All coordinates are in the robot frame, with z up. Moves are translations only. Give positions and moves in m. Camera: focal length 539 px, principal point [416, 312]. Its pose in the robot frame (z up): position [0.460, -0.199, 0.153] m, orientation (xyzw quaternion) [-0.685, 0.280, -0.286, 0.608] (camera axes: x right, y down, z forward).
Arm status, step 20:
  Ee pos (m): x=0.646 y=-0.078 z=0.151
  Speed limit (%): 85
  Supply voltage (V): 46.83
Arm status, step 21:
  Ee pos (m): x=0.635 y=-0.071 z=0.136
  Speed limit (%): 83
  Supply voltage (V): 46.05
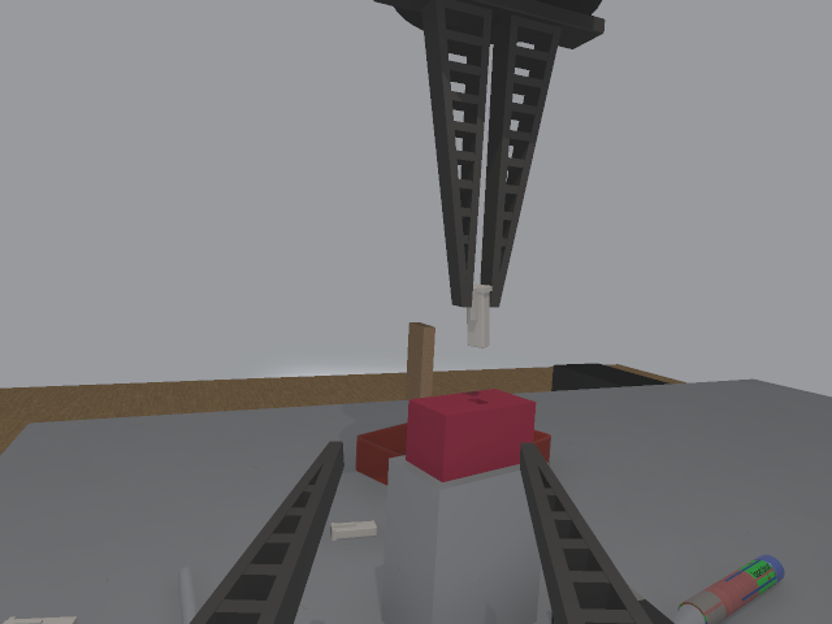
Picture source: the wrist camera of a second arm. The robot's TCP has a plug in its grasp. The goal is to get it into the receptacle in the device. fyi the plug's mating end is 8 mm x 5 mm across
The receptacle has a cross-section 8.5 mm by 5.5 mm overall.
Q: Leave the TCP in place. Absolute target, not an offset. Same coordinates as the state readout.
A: x=0.635 y=-0.071 z=0.136
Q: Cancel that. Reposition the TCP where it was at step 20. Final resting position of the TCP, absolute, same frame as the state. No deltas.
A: x=0.646 y=-0.078 z=0.151
